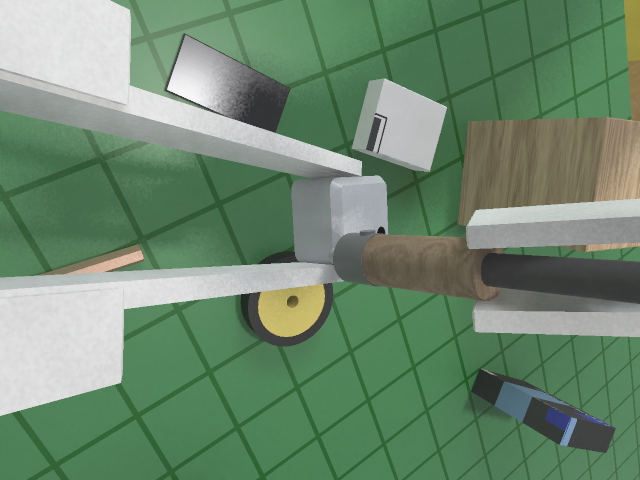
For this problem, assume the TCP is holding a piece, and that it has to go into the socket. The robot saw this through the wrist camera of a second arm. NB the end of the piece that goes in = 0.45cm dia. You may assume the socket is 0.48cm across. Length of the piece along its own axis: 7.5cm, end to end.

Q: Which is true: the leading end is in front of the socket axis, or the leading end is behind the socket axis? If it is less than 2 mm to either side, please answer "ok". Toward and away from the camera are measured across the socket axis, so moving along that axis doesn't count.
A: in front

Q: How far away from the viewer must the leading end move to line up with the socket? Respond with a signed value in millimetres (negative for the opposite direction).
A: +24.2

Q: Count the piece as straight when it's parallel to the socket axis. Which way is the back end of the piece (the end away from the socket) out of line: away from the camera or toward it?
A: Toward it

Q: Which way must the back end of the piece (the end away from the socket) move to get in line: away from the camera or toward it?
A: Away from the camera

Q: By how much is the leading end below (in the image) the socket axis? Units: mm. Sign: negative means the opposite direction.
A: +6.8

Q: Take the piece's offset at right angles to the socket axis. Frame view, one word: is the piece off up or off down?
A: down

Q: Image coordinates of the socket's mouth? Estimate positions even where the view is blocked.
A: [381, 234]

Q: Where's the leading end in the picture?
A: [334, 256]

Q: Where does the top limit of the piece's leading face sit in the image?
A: [335, 247]

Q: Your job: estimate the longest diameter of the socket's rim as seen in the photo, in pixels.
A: 15 px

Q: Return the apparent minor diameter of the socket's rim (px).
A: 8 px

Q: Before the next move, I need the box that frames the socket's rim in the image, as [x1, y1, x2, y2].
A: [377, 226, 385, 242]

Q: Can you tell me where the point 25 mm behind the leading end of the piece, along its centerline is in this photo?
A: [408, 262]

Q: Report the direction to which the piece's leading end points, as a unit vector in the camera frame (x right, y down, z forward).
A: [-0.65, -0.03, 0.76]

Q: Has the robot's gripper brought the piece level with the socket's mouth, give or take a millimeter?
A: yes

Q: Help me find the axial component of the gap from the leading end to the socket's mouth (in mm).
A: 0.5 mm

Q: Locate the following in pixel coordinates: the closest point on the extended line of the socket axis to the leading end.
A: [382, 234]

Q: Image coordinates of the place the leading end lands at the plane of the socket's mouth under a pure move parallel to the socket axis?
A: [333, 255]
